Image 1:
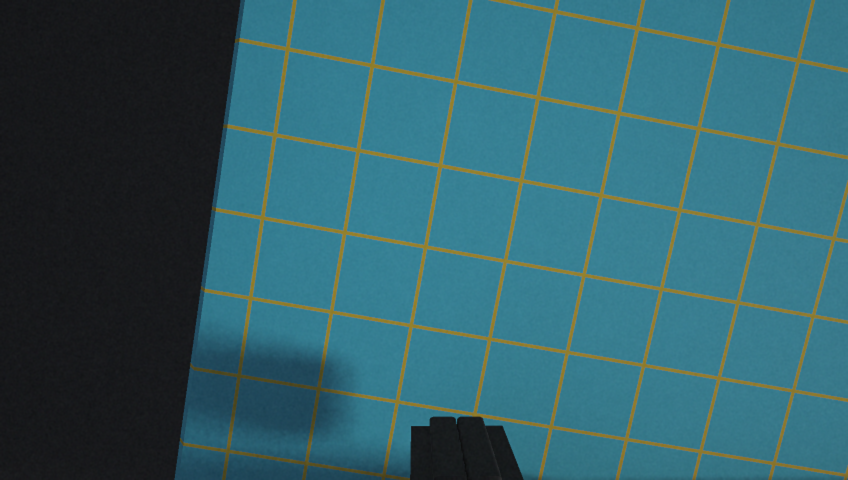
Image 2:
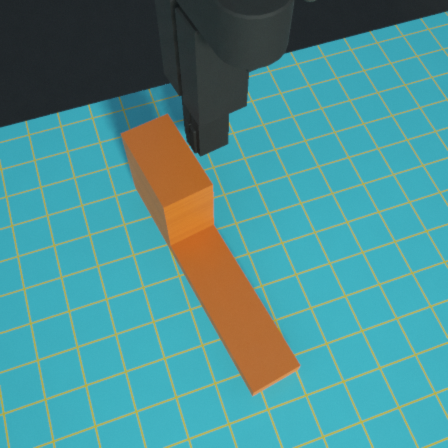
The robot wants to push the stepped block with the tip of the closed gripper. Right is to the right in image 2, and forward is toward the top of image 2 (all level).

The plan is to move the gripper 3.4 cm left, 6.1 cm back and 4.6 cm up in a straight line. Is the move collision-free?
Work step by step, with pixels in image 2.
Path of the gripper's tip: [206, 140] to [136, 183]
Height above the table: 2.2 cm to 6.8 cm
After 1.6 cm, a finger hits the stepped block at [182, 160].
Answer: No.
